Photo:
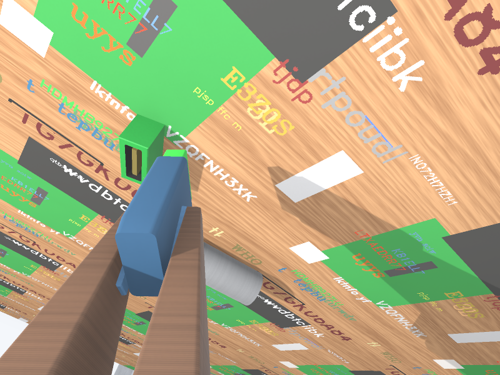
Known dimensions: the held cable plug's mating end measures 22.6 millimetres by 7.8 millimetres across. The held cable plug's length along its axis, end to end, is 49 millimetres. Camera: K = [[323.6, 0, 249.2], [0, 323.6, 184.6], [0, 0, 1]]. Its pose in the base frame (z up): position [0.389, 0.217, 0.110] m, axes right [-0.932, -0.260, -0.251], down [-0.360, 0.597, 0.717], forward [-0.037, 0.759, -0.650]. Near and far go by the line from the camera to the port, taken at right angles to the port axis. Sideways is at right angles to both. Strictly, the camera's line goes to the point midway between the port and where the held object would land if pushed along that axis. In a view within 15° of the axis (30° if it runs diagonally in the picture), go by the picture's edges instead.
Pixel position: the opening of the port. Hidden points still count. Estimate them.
(133, 164)

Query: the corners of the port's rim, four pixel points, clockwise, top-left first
(124, 144), (141, 150), (141, 181), (126, 175)

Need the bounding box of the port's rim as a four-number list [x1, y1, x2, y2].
[124, 144, 141, 181]

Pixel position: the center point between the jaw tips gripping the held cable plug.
(166, 210)

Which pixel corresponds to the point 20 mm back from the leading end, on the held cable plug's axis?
(167, 204)

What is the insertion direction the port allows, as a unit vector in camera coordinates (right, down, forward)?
[0.25, -0.72, 0.65]

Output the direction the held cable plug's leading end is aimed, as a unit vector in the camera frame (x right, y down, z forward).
[0.02, -0.52, 0.86]

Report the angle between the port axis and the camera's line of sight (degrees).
55

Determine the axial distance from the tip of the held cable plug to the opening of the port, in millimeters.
14

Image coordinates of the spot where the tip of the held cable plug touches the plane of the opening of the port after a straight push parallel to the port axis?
(192, 152)

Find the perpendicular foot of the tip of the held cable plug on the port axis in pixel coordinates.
(118, 184)

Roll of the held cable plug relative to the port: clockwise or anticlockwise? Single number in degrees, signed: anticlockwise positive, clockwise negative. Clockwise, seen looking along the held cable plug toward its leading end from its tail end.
18

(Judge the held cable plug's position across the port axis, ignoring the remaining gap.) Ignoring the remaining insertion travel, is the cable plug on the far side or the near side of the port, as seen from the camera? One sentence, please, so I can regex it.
It is on the near side.

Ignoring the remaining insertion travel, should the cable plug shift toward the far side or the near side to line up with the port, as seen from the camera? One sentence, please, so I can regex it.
It should shift toward the far side.

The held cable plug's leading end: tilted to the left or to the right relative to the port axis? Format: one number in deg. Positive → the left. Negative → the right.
2

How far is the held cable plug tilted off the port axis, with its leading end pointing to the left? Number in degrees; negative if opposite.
2

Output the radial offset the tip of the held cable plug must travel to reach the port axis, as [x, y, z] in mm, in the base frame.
[26.4, 22.1, 0.0]

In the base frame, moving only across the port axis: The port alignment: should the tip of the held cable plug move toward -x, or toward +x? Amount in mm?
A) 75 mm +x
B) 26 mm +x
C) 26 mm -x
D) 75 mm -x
B

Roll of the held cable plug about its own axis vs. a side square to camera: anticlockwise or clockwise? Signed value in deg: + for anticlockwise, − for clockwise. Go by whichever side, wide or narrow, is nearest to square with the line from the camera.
25

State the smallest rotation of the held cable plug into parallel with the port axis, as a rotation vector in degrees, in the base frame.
[-20, 8, 0]

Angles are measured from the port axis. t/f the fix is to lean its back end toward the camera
false

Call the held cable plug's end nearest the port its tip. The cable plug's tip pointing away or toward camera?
away

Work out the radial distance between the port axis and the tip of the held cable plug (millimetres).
34
